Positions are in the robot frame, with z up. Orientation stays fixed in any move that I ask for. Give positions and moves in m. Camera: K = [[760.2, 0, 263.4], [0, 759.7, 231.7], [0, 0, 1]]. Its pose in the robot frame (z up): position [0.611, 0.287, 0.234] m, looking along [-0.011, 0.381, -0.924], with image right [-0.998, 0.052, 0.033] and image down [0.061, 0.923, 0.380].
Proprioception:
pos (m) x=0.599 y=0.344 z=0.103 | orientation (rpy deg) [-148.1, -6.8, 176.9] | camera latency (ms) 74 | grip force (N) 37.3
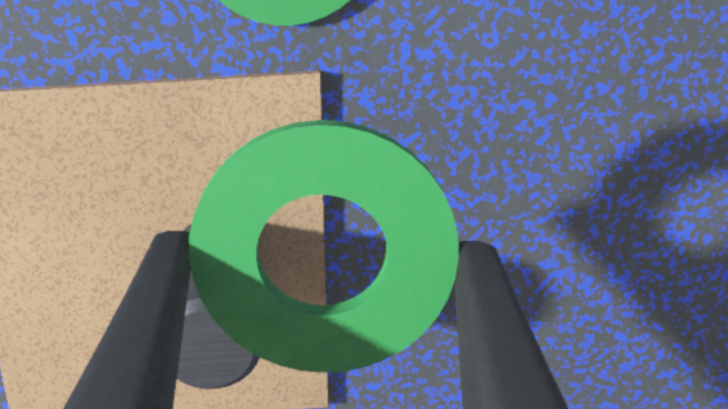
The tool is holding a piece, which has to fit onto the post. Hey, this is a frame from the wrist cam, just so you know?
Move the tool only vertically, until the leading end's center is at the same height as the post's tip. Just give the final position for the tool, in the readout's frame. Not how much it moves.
x=0.599 y=0.344 z=0.090
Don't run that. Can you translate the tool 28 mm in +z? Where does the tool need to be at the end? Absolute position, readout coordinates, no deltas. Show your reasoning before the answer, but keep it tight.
Now at x=0.599 y=0.344 z=0.103
Move by x=0.000 y=0.000 z=0.028
x: 0.599 + 0.000 = 0.599
y: 0.344 + 0.000 = 0.344
z: 0.103 + 0.028 = 0.131
Answer: x=0.599 y=0.344 z=0.131
